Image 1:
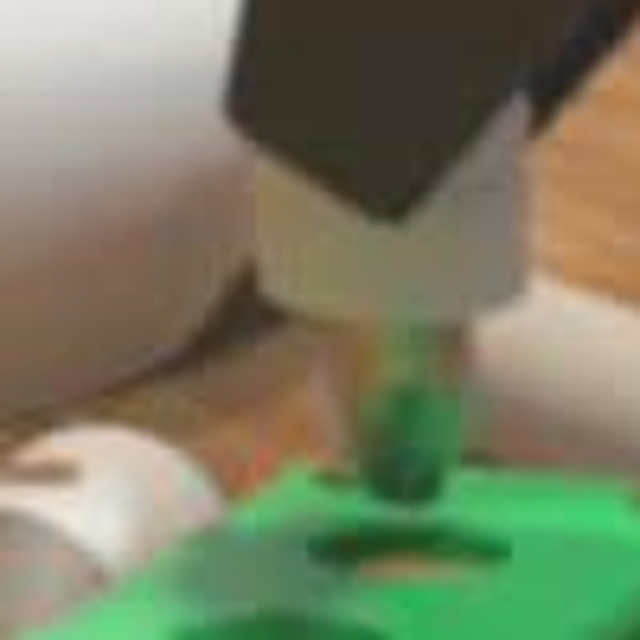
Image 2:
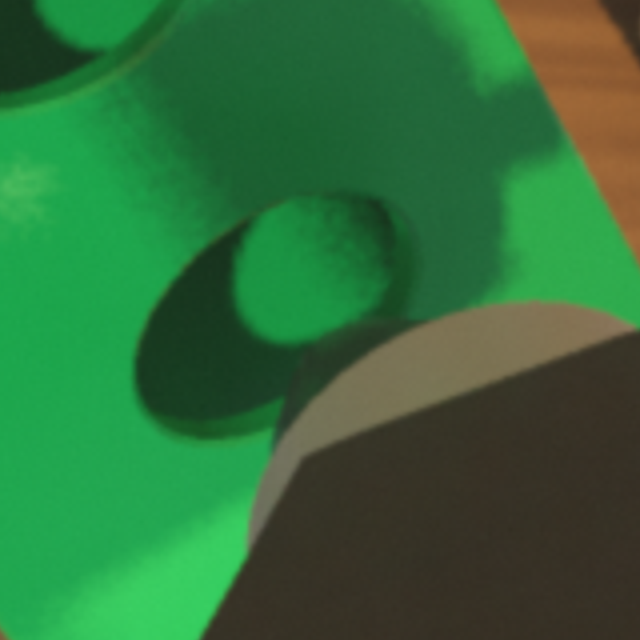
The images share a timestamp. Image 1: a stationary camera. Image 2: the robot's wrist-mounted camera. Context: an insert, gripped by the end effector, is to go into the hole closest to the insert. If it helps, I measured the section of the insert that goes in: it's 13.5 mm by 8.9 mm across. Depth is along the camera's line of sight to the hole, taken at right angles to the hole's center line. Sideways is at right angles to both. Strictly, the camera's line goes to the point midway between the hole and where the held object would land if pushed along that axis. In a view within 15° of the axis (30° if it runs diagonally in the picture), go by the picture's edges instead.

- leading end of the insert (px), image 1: [400, 496]
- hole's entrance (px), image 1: [408, 548]
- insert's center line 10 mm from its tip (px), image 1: [396, 361]
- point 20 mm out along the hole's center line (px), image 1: [393, 272]
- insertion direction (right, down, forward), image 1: [0.07, 0.95, 0.32]
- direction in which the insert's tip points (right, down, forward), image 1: [0.04, 0.94, 0.35]
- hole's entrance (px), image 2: [281, 318]
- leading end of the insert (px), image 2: [358, 360]
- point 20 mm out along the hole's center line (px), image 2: [450, 488]
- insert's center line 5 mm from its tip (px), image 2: [394, 400]
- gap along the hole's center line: 2.9 mm
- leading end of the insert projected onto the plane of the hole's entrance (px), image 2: [335, 339]
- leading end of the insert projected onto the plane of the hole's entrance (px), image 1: [403, 535]
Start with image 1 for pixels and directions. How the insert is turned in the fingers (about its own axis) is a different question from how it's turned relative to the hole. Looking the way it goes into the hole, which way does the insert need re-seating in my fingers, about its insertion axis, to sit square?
Counterclockwise
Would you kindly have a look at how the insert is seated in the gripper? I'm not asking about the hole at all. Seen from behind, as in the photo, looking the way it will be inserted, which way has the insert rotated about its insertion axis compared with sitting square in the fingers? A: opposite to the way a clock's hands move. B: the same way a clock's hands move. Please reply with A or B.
B
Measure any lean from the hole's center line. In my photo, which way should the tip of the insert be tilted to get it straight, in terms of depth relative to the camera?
Toward the camera
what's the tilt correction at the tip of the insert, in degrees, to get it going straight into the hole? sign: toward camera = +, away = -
+1.9°
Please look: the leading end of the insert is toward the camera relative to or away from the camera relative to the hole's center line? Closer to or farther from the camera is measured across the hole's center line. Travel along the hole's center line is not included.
away
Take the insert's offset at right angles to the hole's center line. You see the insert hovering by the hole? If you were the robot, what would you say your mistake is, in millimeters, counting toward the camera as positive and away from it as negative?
-3.2 mm
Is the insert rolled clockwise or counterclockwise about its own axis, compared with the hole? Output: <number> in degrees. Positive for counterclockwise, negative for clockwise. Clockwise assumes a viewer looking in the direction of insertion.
-20.8
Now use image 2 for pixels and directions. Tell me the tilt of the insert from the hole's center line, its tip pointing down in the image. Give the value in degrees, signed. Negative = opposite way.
-1.7
